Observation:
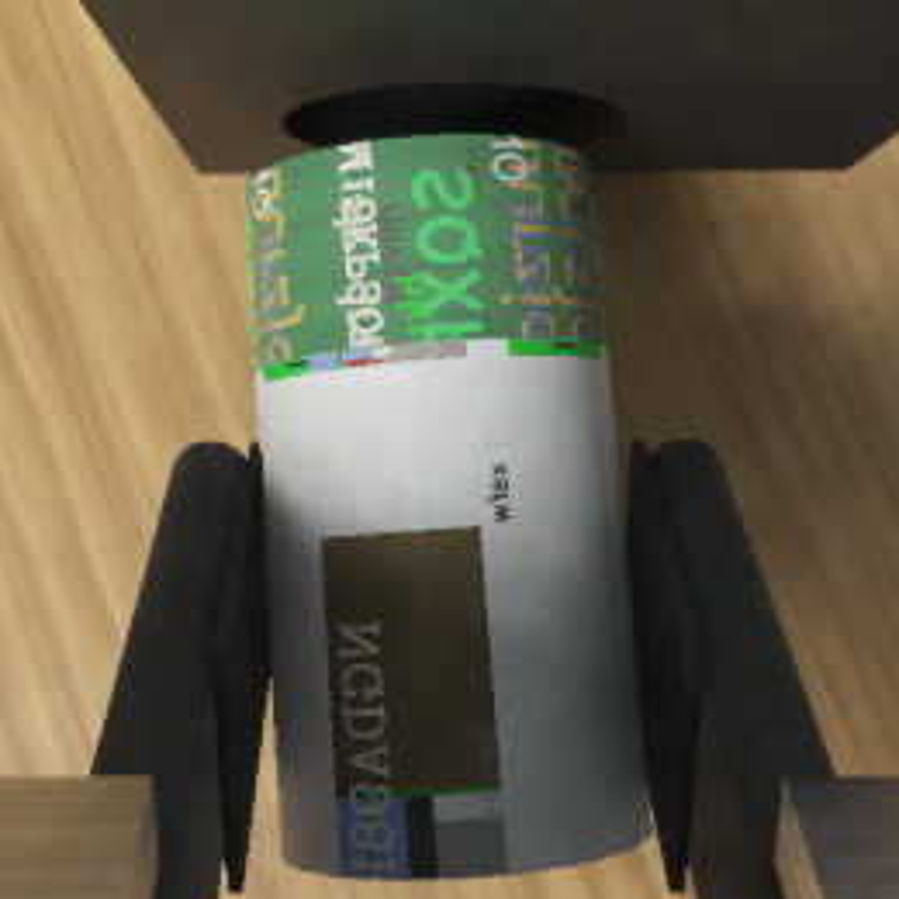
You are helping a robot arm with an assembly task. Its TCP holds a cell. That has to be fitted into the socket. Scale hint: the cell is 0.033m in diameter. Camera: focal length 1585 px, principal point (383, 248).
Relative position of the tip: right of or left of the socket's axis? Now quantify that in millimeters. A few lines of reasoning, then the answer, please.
Tip at (416, 176), socket at (453, 125)
Gap along the axis ≈ 6.0 mm
Pushed straight in, it lands at (416, 115)
Its miss has a component of 37.3 px left
Scale that way ≈ 10.22 px/mm
Offset = 37.3 / 10.22 = 3.6 mm
Answer: 3.6 mm left

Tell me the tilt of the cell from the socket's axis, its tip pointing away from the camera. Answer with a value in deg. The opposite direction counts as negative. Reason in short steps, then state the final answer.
If it were straight, the cell would be seen about 79° from end-on
It's seen about 77° from end-on
Its tail end leans 79 - 77 = 2° towards the camera, so its tip points away from the camera
Answer: 2
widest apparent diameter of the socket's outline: 345 px
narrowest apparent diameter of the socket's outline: 77 px
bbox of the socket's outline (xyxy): [281, 83, 627, 160]
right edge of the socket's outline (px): (625, 124)
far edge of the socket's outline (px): (451, 160)
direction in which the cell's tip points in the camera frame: [-0.07, -0.98, 0.19]
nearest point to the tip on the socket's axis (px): (454, 184)
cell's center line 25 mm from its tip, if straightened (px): (417, 438)
